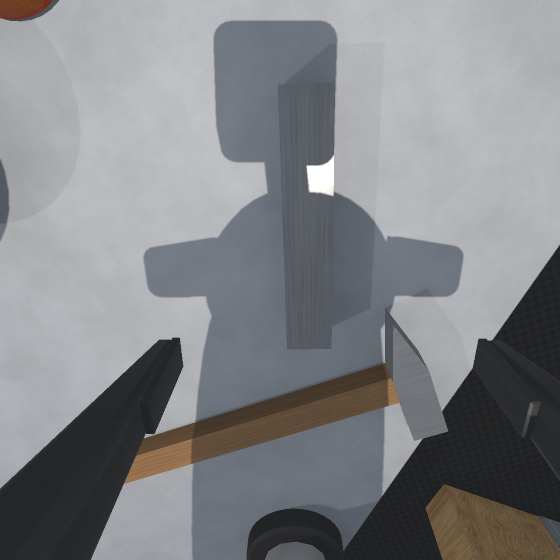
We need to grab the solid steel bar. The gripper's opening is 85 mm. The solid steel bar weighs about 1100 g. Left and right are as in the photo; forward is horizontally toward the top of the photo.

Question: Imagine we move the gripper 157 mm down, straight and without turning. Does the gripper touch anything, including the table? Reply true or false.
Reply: false

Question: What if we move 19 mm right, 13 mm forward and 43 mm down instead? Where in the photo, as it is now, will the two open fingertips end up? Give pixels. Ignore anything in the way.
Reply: (256, 261) and (484, 261)

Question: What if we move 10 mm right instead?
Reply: (214, 352) and (508, 353)

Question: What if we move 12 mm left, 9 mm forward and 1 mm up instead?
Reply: (137, 326) and (440, 326)

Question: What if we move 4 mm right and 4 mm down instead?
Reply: (199, 344) and (482, 345)
